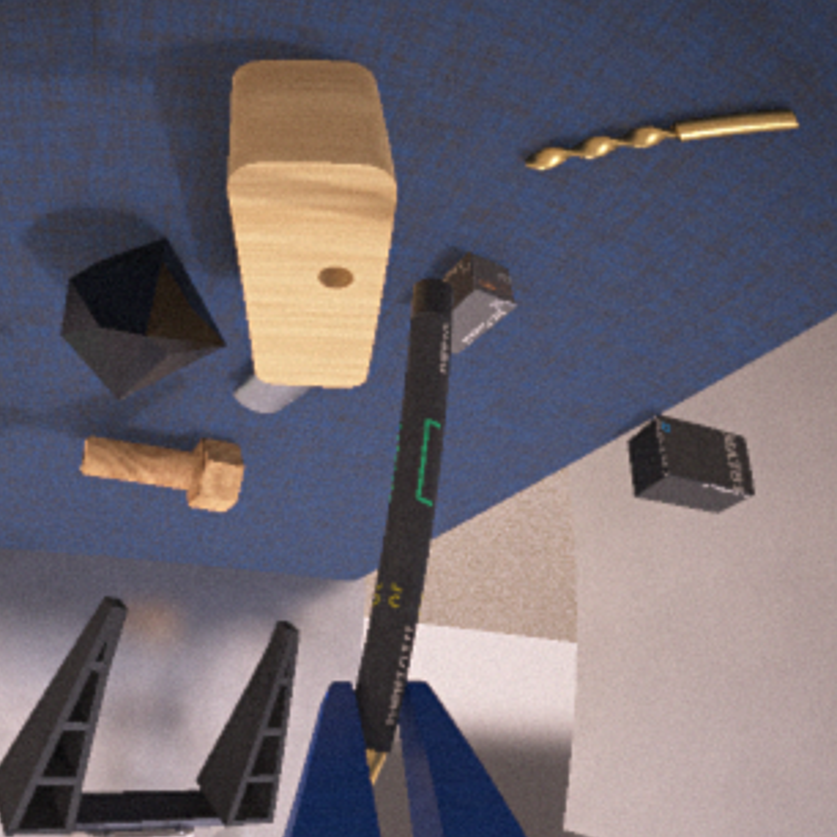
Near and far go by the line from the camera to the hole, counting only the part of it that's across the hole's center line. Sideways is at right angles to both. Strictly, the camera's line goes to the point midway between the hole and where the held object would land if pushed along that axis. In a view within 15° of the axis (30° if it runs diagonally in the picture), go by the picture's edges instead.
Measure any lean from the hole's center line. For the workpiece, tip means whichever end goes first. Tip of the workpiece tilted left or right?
Right
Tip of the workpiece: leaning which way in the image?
Right
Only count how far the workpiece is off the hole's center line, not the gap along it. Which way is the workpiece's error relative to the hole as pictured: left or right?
Right
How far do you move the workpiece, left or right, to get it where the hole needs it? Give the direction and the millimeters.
21.2 mm left
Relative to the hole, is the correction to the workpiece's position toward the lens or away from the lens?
Away from the lens
